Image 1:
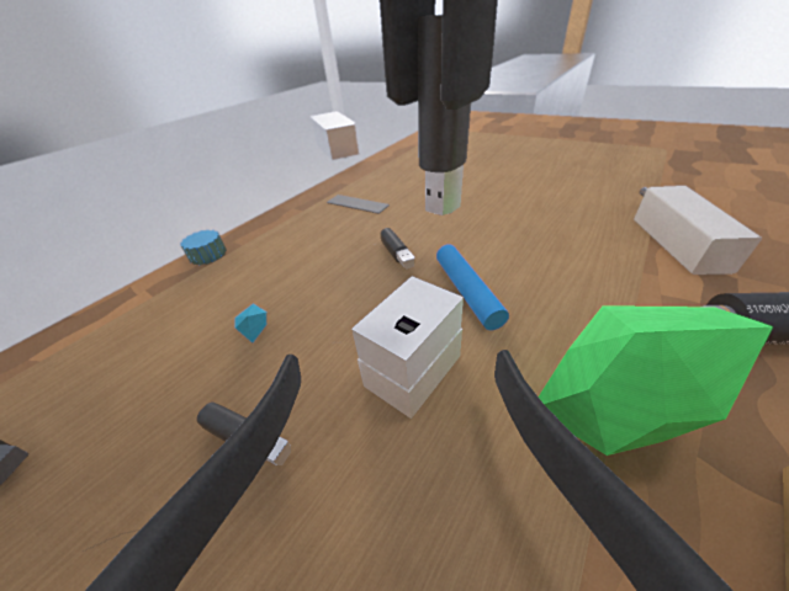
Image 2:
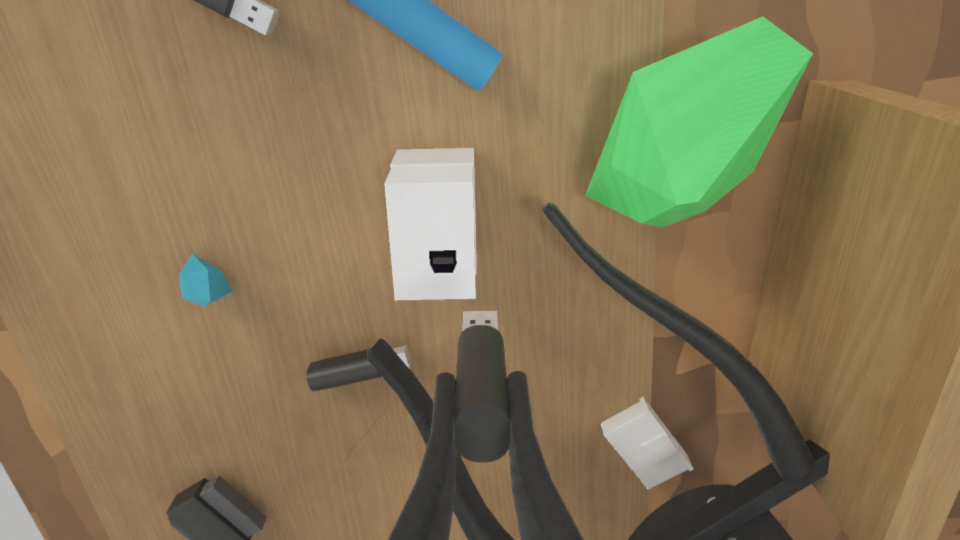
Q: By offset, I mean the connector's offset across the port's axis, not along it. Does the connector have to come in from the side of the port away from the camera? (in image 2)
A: No
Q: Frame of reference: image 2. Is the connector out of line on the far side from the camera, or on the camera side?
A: On the camera side, 6.4 mm.
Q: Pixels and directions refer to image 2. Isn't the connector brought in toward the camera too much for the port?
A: Yes
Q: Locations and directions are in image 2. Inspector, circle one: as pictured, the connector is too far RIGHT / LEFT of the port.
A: Right
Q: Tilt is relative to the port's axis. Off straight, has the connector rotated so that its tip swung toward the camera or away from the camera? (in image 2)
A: Away from the camera
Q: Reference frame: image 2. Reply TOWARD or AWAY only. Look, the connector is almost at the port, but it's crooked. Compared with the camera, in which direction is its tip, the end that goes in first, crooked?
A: AWAY
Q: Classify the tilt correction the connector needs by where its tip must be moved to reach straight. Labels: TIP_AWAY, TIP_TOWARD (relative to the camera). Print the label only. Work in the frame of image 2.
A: TIP_TOWARD
